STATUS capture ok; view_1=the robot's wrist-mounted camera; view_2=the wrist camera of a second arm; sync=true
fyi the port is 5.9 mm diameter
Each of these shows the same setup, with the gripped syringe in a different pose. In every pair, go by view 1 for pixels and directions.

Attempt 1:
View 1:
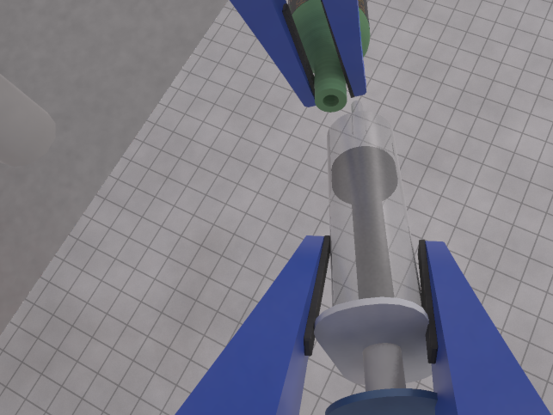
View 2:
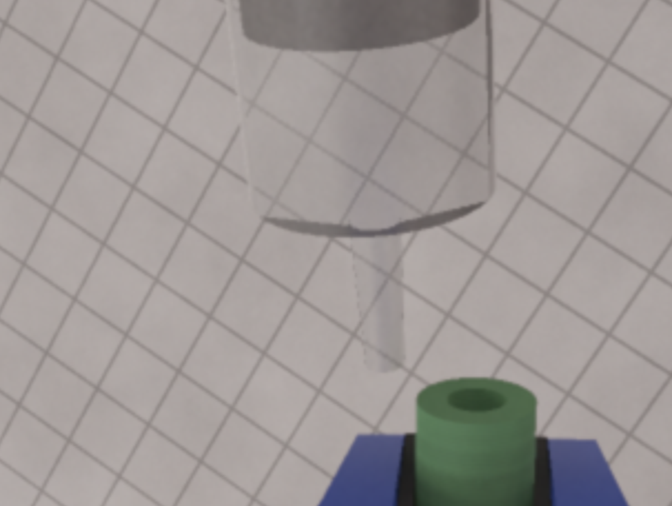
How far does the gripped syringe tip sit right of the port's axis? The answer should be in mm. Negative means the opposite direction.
9.3

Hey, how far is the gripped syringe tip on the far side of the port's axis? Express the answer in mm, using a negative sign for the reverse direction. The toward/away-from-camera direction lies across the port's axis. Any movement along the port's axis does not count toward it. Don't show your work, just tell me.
-0.1
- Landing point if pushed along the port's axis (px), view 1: (356, 99)

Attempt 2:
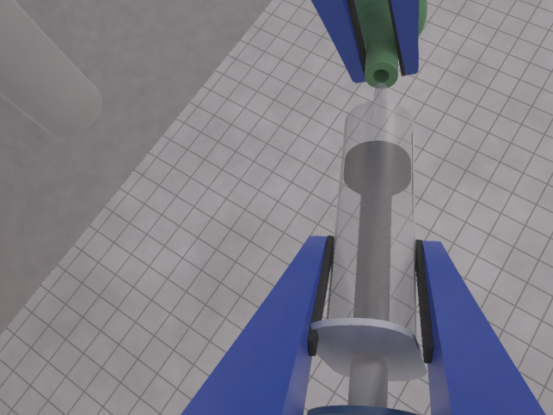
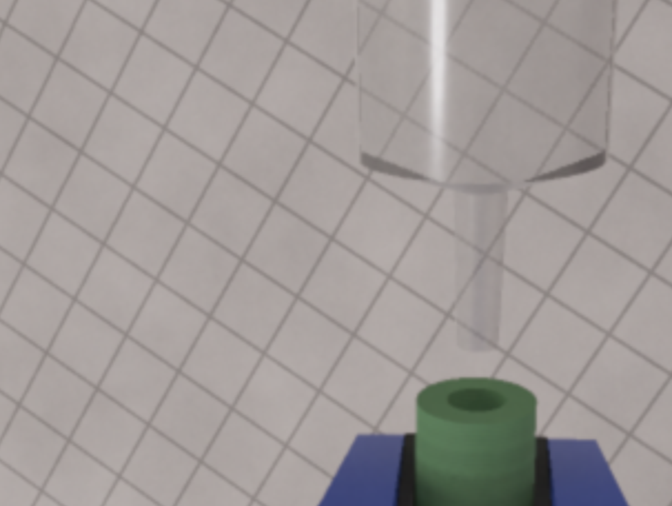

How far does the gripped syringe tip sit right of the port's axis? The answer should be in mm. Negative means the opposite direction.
0.0

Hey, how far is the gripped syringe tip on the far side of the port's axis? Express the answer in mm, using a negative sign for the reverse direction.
0.0
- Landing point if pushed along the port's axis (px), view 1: (381, 76)
